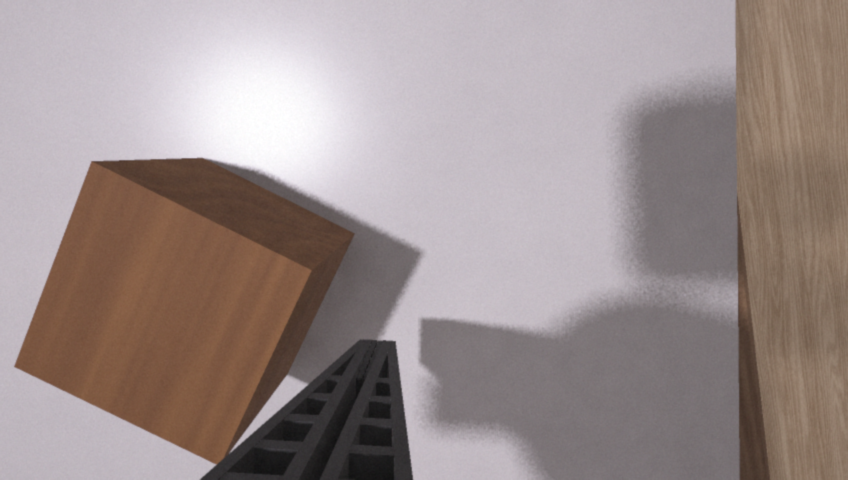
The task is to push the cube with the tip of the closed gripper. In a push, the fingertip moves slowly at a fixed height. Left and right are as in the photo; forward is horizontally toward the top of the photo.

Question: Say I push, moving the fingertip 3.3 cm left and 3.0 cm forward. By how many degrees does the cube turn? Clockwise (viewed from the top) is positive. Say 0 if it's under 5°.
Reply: -35

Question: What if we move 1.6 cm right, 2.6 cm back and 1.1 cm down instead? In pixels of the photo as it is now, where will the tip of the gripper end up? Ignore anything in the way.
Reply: (442, 439)

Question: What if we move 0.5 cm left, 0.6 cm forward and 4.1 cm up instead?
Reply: (314, 424)

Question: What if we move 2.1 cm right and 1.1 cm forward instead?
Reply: (459, 327)

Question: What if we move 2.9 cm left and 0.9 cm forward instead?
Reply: (264, 330)
